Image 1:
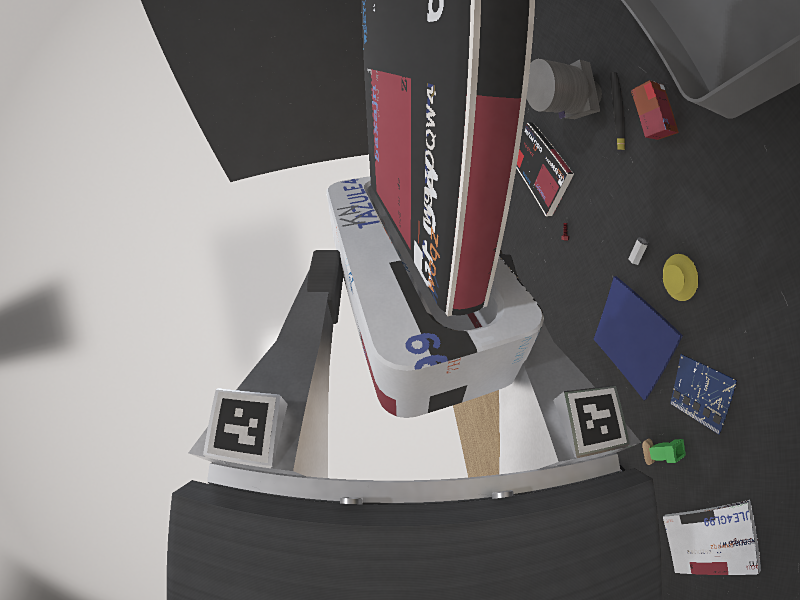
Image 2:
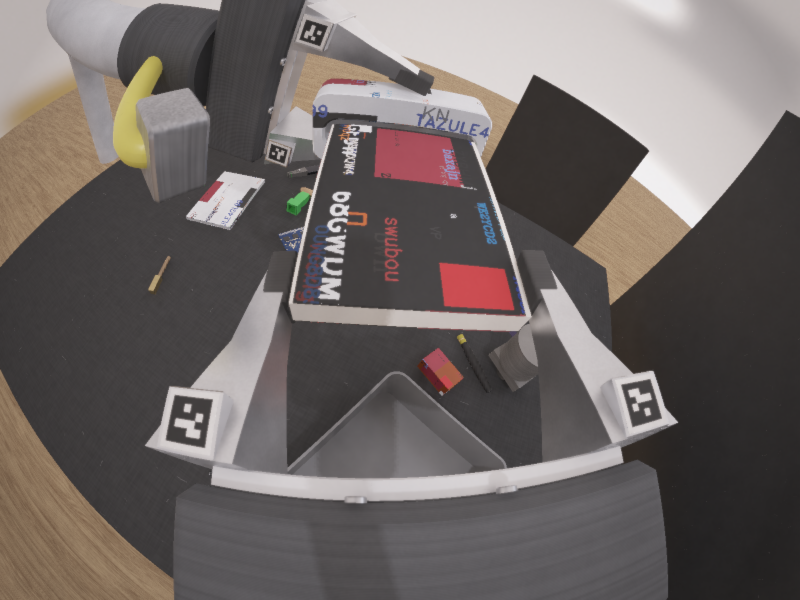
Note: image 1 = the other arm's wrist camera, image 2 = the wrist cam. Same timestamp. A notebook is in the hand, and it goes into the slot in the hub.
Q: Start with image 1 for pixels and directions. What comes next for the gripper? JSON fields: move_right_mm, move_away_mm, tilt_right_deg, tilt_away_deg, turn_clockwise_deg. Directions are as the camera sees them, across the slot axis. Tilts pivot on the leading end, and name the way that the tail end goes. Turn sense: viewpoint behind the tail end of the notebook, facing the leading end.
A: {"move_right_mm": 1.1, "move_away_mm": -0.5, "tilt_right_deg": 0, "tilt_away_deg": 0, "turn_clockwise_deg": 0}
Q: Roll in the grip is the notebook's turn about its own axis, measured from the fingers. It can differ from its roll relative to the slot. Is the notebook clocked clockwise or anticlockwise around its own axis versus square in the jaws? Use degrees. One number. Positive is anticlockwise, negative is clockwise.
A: -7
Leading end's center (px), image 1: (414, 226)
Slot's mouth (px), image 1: (417, 228)
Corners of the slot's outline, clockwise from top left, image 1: (363, 181), (403, 176), (509, 314), (443, 332)
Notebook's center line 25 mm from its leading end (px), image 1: (415, 155)
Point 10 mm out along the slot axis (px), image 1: (418, 201)
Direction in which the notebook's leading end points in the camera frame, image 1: [0.01, 0.71, 0.70]
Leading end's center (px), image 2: (402, 139)
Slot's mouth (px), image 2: (401, 140)
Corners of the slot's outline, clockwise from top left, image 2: (325, 119), (478, 139), (469, 163), (324, 146)
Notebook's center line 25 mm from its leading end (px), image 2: (404, 162)
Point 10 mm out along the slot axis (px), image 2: (401, 148)
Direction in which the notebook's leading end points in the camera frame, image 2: [-0.03, -0.84, 0.53]
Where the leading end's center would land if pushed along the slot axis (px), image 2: (402, 138)
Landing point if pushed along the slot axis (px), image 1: (414, 227)
